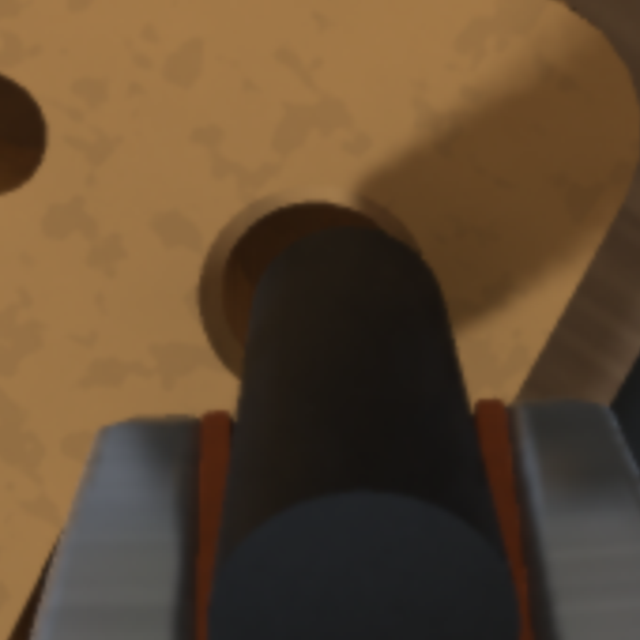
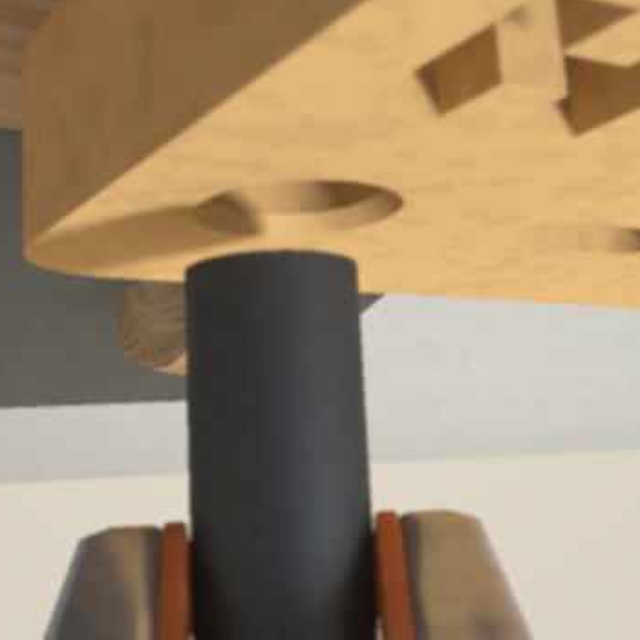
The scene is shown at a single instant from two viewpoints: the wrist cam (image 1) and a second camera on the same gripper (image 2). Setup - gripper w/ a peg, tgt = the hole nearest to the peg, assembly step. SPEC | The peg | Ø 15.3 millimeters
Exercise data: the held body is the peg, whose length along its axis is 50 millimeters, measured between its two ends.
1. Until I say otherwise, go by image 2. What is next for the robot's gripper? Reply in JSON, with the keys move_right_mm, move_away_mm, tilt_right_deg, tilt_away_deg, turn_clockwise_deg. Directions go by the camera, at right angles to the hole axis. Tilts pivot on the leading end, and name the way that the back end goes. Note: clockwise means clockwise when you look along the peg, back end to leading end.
{"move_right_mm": 2.7, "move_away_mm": 0.3, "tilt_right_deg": 1, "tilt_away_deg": 0, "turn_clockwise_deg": 0}
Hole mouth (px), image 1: [315, 299]
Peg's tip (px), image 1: [348, 321]
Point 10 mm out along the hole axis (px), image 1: [313, 338]
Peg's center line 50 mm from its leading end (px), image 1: [364, 631]
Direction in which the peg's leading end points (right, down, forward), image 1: [-0.05, -0.11, 0.99]
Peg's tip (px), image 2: [271, 269]
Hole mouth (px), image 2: [298, 210]
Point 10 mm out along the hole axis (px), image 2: [304, 320]
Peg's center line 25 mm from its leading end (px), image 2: [282, 565]
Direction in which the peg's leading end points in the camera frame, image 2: [-0.05, -0.96, 0.27]
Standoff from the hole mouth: 5.3 mm
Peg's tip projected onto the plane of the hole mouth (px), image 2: [268, 211]
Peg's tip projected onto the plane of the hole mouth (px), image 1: [348, 301]
